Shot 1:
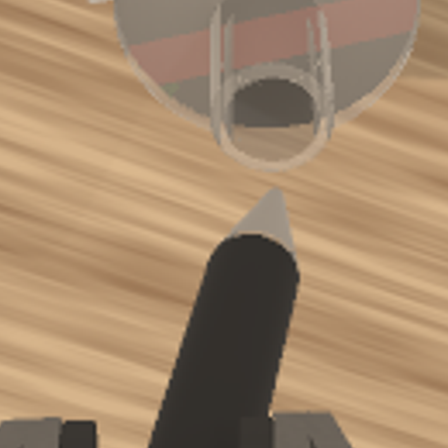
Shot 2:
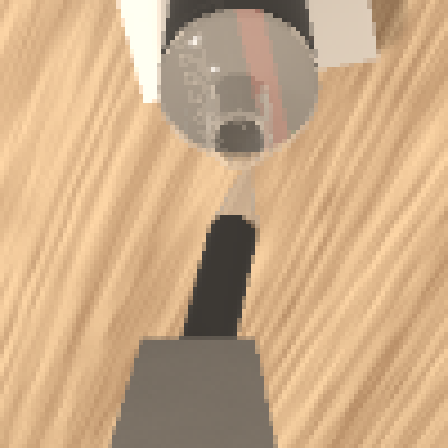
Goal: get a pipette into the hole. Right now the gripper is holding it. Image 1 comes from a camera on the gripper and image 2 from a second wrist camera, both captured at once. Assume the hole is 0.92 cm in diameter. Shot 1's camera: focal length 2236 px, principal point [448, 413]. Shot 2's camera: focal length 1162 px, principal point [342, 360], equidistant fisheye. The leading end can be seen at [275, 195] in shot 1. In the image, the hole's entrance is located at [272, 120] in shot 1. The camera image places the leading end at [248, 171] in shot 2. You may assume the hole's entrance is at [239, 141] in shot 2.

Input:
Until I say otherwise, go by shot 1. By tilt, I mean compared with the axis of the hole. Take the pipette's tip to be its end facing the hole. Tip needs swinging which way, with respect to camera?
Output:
Toward the camera.
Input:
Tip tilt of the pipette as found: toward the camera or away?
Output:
As found, the tip is tilted 9° away from the camera.
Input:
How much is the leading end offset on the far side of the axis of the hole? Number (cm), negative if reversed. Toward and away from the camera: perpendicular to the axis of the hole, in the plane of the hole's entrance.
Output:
0.1
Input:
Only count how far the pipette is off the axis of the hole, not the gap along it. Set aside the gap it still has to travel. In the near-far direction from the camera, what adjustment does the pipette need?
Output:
Move it nearer the camera.
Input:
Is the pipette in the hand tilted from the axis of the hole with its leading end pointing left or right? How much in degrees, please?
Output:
right, 7°
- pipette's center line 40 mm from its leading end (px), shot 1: [218, 399]
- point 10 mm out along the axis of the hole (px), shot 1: [274, 174]
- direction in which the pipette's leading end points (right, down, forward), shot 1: [0.04, -0.48, 0.88]
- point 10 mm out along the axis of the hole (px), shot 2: [239, 167]
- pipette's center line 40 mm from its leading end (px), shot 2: [211, 327]
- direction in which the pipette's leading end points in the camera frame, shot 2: [0.07, -0.69, 0.72]
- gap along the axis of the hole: 1.2 cm
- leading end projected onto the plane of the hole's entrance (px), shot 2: [247, 141]
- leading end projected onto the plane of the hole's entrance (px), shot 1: [272, 133]
